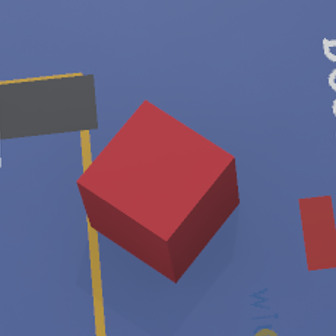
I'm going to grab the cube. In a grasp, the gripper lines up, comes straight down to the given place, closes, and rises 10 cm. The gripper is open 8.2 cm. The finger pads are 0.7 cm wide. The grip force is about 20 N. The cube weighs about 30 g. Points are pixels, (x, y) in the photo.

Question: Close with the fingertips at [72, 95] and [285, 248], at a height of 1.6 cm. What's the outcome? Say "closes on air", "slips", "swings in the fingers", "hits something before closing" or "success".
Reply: success
